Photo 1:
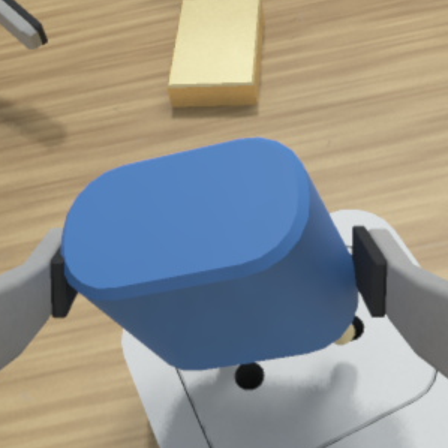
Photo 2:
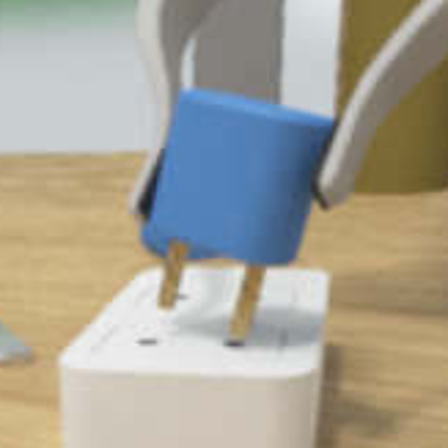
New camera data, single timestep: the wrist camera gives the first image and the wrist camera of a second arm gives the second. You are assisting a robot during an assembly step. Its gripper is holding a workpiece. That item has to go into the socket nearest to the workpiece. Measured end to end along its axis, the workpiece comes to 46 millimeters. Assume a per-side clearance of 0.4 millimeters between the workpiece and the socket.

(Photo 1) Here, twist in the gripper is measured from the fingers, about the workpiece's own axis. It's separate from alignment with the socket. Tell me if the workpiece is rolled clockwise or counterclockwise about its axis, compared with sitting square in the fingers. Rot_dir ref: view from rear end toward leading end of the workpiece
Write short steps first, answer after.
Across its leading end, its midline runs from (219, 352) to (354, 331)
Square in the fingers, that would run from (219, 351) to (354, 333)
So it's rolled about 2° counterclockwise
Answer: Counterclockwise
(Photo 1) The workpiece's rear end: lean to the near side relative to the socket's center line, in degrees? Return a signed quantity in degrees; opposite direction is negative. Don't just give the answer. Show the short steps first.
Leading end at (285, 342)
30 mm back along its center line: (223, 268)
If it were straight, that would be at (268, 244)
The difference has a component of 13.1 px to the near side
At about 6.24 px/mm, that's 13.1 / 6.24 = 2.1 mm
Its rear end leans asin(2.1 / 30) = 4° that way, so its leading end points to the far side
Answer: 4
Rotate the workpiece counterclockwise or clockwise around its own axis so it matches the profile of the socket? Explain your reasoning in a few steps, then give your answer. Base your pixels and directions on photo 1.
Across its leading end, its midline runs from (219, 352) to (354, 331)
Matched to the socket, that would run from (225, 379) to (345, 305)
So it's rolled about 23° clockwise
Answer: Counterclockwise
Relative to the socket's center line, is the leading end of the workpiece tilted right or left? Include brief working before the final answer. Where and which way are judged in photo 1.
Leading end at (285, 342)
30 mm back along its center line: (223, 268)
If it were straight, that would be at (268, 244)
The difference has a component of 48.2 px left
At about 7.3 px/mm, that's 48.2 / 7.3 = 6.6 mm
Its rear end leans asin(6.6 / 30) = 13° that way, so its leading end points right
Answer: Right
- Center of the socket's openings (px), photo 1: (300, 351)
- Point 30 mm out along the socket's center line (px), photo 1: (286, 258)
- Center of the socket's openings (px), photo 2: (190, 343)
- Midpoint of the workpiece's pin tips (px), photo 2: (200, 322)
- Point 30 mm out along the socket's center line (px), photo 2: (191, 206)
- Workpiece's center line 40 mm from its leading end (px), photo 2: (248, 136)
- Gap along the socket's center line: 4.9 mm
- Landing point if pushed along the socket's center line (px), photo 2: (199, 343)
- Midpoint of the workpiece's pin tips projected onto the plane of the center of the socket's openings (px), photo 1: (287, 355)
